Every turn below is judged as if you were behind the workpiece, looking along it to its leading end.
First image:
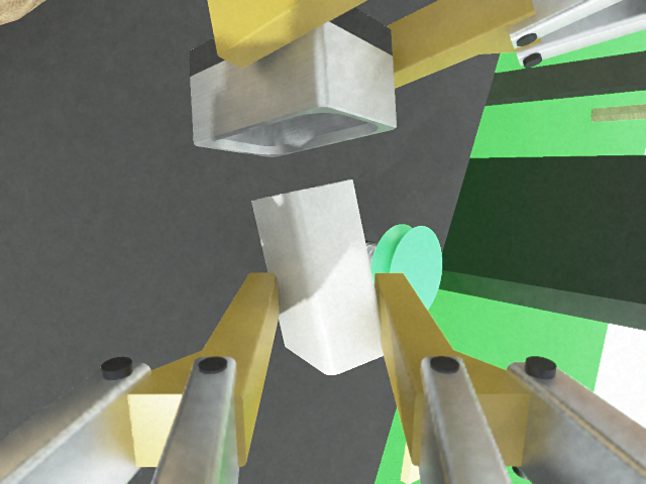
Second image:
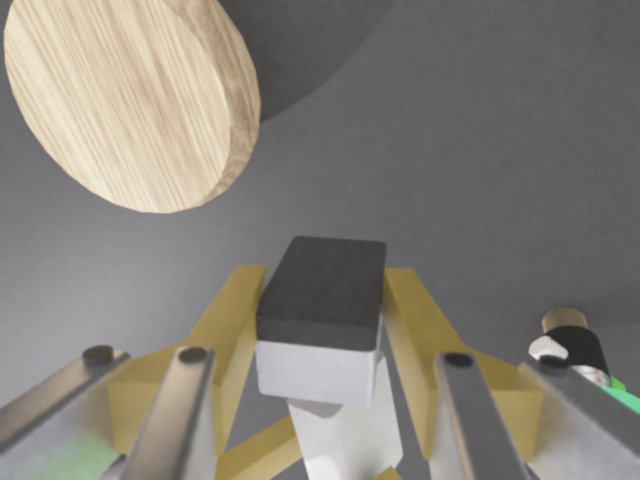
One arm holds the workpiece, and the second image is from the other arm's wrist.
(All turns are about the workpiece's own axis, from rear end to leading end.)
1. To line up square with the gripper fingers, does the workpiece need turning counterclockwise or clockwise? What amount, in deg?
counterclockwise, 25 deg
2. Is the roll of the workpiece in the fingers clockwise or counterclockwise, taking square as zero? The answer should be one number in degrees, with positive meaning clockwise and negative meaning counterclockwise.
25
